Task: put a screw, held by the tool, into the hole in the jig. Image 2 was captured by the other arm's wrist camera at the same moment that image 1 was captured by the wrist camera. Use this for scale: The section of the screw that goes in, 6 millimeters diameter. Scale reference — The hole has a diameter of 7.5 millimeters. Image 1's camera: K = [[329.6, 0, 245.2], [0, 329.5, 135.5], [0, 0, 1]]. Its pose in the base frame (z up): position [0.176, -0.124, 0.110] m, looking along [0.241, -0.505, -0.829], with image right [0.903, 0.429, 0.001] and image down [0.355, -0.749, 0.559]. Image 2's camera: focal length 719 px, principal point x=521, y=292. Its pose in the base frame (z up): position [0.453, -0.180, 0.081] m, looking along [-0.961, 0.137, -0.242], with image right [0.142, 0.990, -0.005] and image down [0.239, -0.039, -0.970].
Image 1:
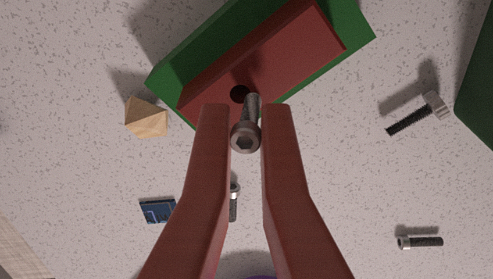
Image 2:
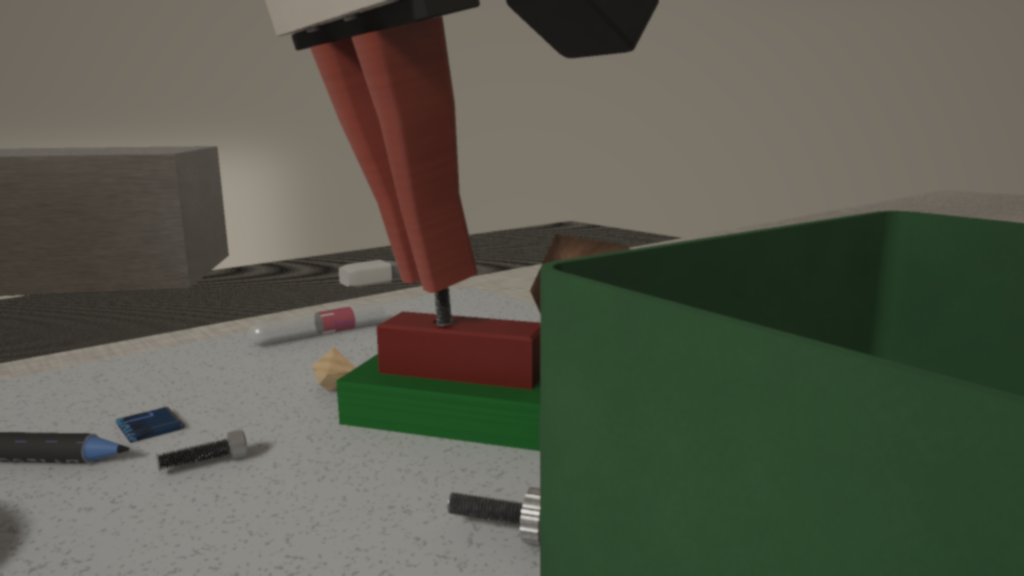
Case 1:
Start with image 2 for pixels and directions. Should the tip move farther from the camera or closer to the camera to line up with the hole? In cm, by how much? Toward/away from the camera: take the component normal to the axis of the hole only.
0.49 cm farther
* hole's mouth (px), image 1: x=240, y=94
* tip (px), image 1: x=253, y=99
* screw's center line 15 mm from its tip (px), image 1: x=248, y=122
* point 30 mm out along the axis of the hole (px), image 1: x=238, y=144
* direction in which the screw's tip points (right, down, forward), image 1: [0.11, -0.56, 0.82]
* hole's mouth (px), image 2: x=443, y=321
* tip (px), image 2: x=444, y=324
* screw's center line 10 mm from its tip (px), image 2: x=442, y=296
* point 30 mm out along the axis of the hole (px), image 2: x=440, y=241
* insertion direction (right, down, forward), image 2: [0.01, 0.97, 0.24]
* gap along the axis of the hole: 0.05 cm
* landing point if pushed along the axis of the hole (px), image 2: x=444, y=325
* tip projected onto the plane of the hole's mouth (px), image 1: x=253, y=99
